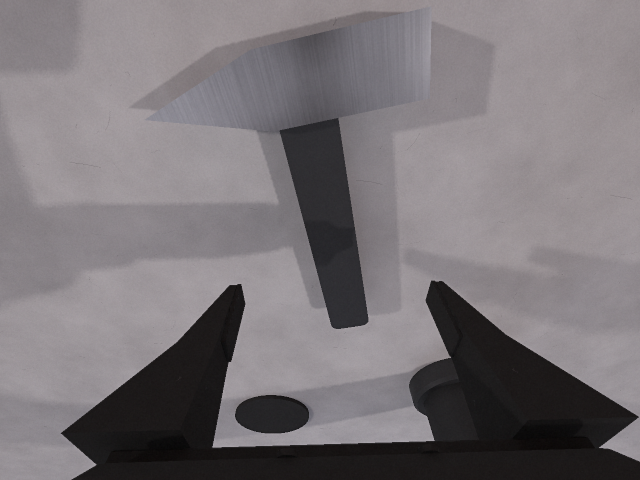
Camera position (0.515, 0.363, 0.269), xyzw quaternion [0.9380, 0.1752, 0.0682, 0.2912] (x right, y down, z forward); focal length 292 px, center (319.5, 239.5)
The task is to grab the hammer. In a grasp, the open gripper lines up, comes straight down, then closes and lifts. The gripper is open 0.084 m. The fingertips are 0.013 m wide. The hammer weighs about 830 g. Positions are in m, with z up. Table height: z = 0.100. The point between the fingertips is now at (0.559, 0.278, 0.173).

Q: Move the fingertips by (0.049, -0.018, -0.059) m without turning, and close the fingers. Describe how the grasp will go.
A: A finger hits the hammer on the way in.
